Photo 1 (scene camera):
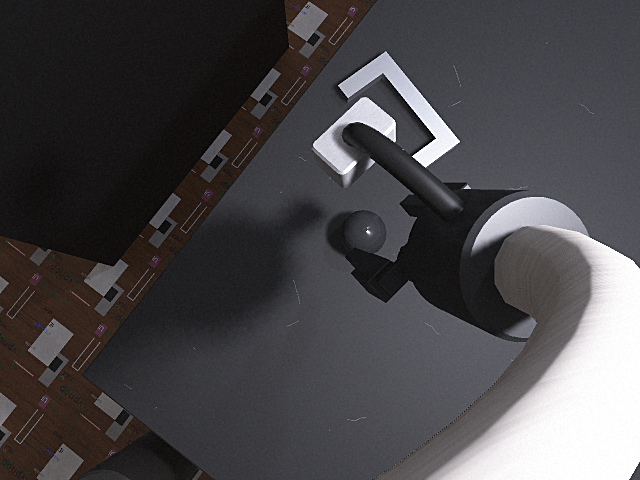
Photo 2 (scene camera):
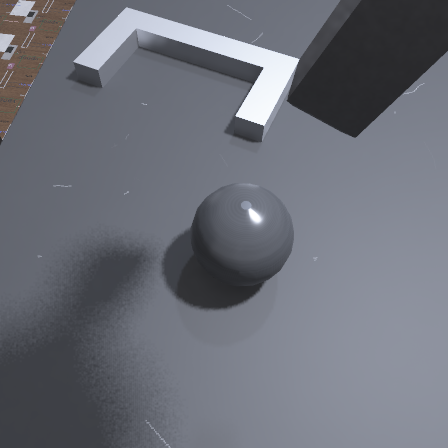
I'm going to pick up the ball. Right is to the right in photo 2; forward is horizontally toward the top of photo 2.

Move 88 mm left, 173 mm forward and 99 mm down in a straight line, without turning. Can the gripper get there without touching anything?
Yes.
